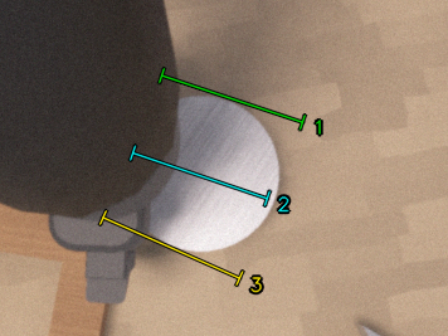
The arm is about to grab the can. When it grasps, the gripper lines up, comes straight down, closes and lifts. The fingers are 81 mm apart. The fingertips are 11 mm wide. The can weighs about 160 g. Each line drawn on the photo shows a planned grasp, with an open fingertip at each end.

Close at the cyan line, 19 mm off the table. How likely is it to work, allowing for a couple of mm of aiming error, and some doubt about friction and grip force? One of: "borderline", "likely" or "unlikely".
unlikely
